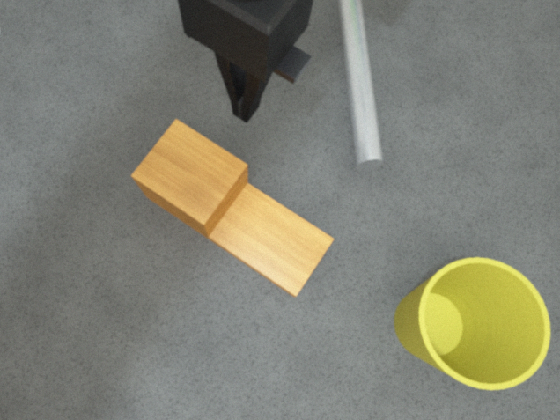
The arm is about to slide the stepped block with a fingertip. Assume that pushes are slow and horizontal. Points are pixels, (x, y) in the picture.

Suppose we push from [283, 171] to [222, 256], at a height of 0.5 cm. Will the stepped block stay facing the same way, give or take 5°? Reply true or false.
false
